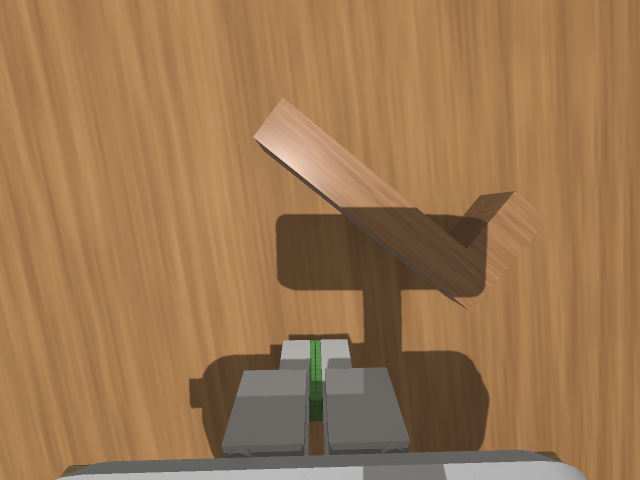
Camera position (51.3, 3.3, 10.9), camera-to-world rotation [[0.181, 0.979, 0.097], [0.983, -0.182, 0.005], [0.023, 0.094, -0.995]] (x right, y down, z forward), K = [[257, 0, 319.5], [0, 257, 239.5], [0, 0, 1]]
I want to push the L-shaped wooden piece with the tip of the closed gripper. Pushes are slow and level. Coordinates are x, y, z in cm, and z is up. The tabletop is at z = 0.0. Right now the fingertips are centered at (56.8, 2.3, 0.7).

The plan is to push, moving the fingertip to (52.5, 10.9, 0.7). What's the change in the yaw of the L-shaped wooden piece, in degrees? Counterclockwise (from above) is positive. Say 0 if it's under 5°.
41

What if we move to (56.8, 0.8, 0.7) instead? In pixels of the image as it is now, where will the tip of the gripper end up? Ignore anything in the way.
(279, 356)
